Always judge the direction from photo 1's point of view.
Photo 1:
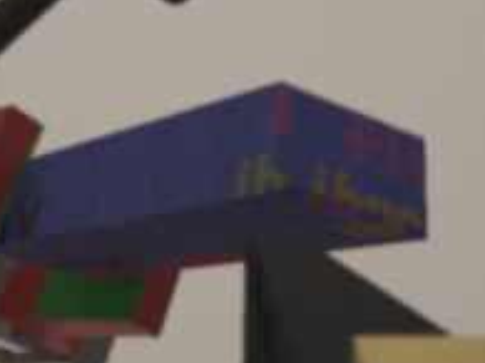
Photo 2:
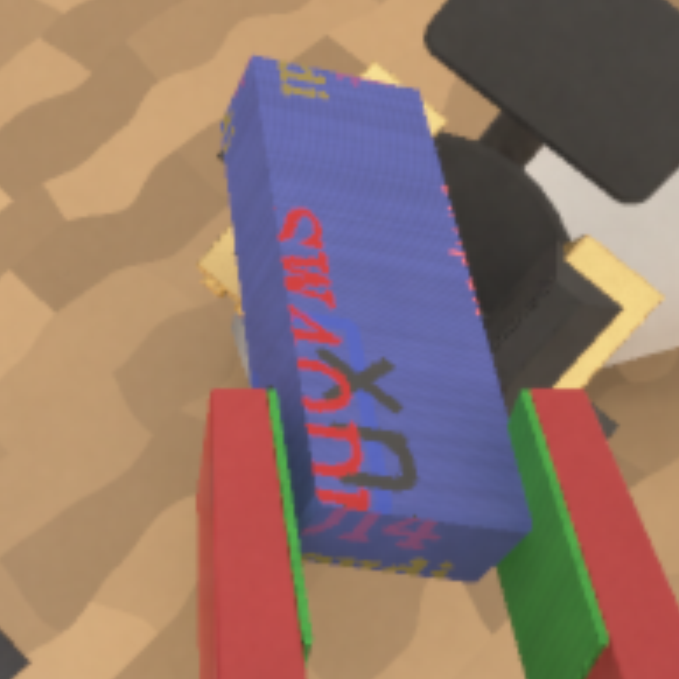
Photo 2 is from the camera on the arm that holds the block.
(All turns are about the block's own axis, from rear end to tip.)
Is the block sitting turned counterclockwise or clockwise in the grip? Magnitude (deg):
counterclockwise, 14.2°
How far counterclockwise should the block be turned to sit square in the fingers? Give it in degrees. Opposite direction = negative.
-14.2
